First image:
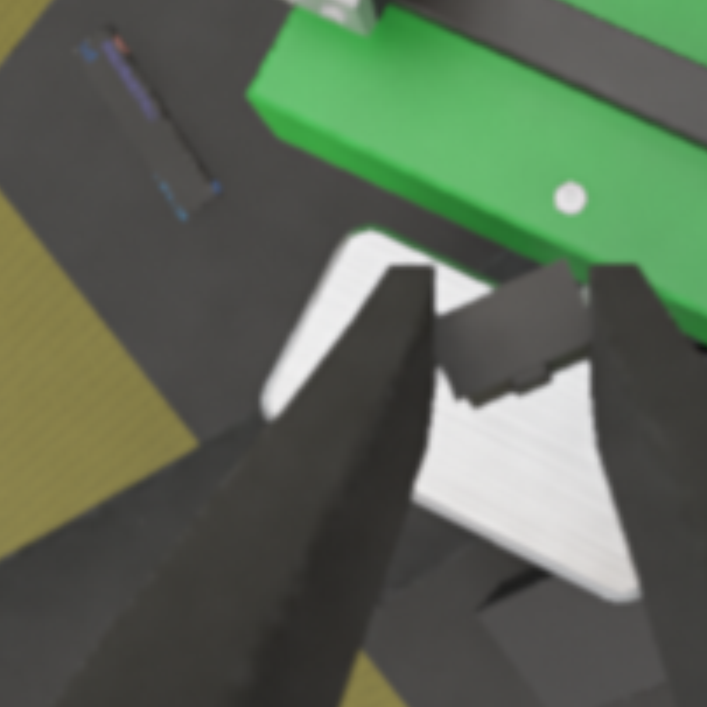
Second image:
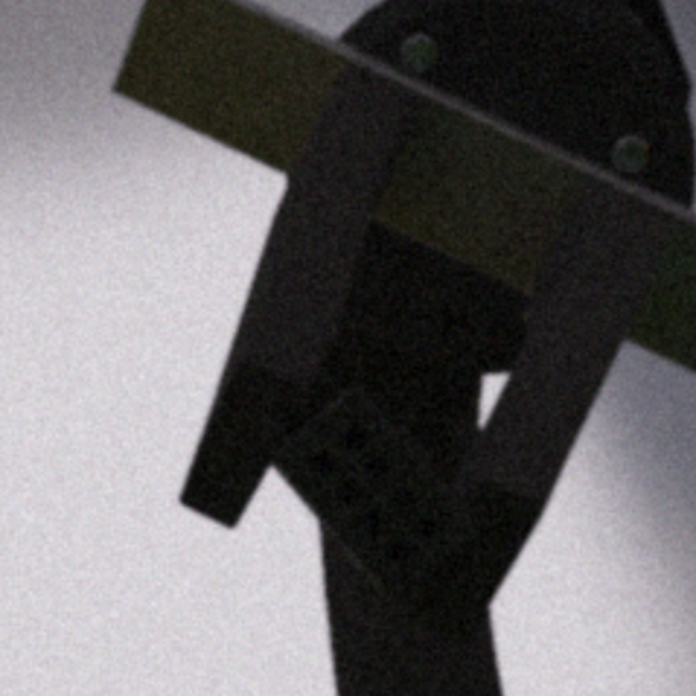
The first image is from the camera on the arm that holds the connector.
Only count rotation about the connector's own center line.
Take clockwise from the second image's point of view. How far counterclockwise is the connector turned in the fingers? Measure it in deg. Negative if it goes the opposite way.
-24
